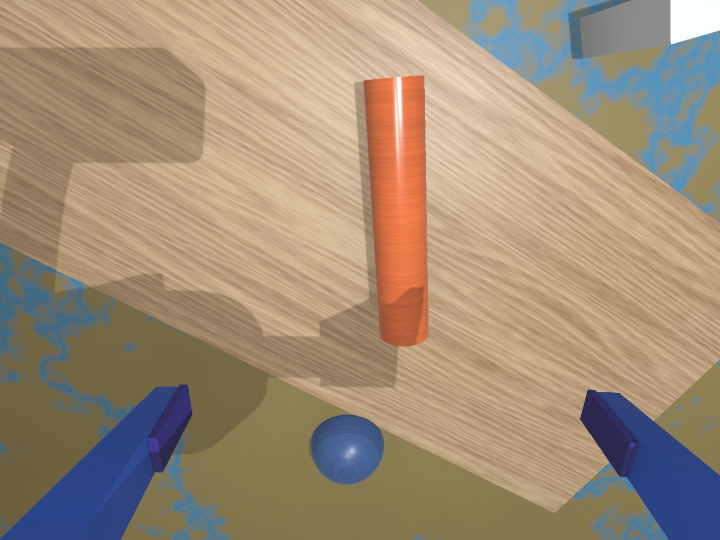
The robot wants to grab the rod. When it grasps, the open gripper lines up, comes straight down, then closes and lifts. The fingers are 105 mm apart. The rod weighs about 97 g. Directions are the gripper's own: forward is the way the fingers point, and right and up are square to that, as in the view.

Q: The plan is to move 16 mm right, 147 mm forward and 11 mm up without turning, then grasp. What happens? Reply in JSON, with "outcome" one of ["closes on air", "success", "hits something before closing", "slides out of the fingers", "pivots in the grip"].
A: {"outcome": "success"}

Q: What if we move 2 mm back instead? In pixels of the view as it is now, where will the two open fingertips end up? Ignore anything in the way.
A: [188, 402] and [586, 407]

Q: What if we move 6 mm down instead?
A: [193, 417] and [578, 422]

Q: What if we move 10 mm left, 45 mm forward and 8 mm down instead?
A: [210, 337] and [494, 341]

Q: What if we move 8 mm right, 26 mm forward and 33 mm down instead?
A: [250, 427] and [548, 431]

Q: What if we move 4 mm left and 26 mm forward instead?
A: [207, 346] and [532, 351]

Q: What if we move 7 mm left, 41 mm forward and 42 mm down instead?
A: [224, 419] and [493, 422]

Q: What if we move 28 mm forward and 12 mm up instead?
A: [217, 311] and [548, 317]
